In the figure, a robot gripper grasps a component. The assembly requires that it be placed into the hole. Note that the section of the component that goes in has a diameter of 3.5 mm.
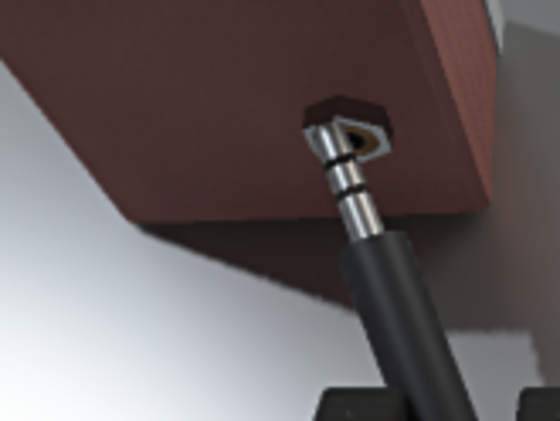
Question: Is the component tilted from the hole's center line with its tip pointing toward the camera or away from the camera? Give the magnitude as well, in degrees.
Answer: Toward, 6°
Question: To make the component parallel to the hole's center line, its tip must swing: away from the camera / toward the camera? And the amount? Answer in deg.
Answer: Away, 6°
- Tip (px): [325, 125]
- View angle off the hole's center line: 61°
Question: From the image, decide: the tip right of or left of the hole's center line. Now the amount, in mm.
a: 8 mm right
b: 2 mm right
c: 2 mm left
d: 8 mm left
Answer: c
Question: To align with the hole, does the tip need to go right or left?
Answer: Right
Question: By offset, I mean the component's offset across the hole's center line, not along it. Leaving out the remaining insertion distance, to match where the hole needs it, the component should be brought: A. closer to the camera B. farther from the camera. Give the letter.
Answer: B
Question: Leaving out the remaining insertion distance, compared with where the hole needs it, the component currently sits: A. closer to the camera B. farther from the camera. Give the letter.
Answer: A
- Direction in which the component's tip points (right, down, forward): [-0.37, -0.92, 0.13]
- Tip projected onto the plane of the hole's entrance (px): [327, 101]
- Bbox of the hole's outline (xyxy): [329, 131, 366, 149]
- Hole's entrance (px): [347, 140]
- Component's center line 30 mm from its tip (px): [426, 389]
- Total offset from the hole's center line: 8 mm
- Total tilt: 24°
